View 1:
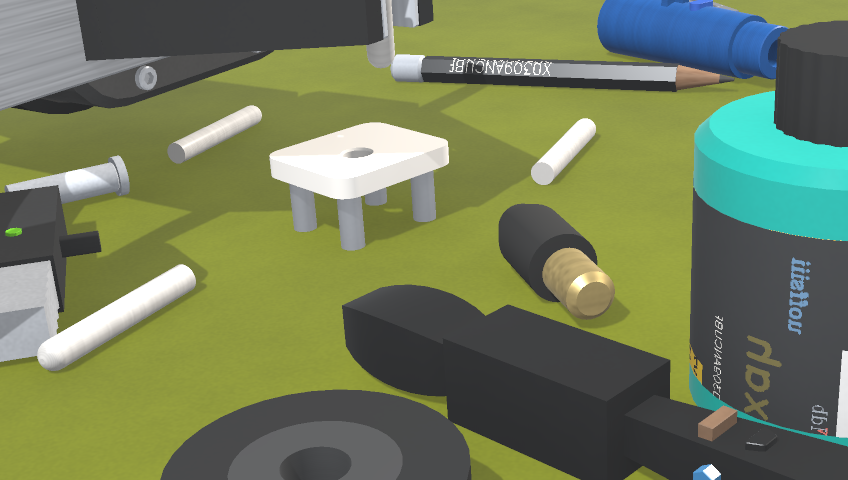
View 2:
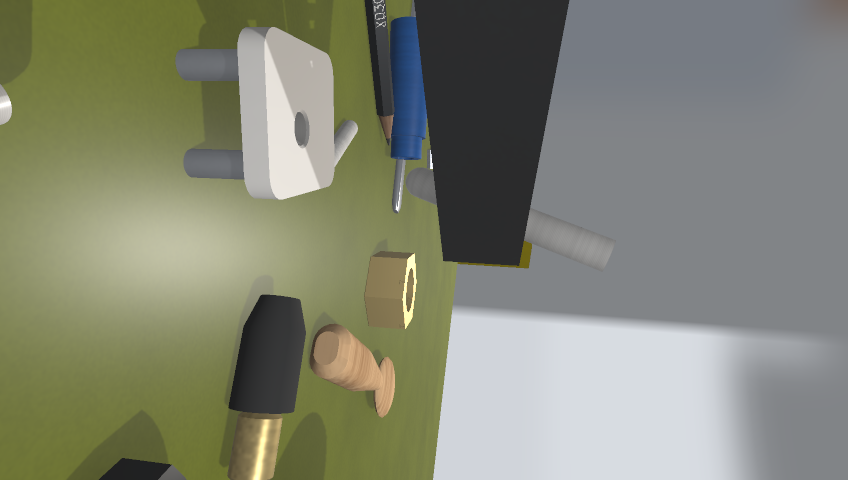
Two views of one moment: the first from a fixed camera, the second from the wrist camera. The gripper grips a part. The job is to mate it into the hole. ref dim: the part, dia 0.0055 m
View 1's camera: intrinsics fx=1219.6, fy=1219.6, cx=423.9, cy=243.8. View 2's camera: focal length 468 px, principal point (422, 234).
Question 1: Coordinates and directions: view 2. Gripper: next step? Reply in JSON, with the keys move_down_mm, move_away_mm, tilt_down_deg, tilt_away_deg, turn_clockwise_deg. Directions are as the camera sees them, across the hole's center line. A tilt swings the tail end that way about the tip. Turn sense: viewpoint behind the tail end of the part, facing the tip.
{"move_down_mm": -8.2, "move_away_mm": -2.1, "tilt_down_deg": -17, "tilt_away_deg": 14, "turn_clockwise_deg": 0}
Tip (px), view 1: (381, 65)
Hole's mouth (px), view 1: (356, 152)
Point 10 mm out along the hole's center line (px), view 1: (352, 106)
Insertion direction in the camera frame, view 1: [0.06, 0.92, 0.38]
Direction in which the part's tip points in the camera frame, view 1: [0.04, 0.72, 0.70]
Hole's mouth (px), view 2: (302, 129)
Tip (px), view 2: (407, 177)
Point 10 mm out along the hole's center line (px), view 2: (355, 130)
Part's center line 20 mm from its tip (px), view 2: (508, 216)
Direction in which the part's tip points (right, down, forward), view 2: [-0.88, -0.38, 0.30]
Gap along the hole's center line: 19.5 mm
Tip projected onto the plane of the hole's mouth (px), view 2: (307, 173)
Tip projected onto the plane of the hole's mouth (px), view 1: (389, 158)
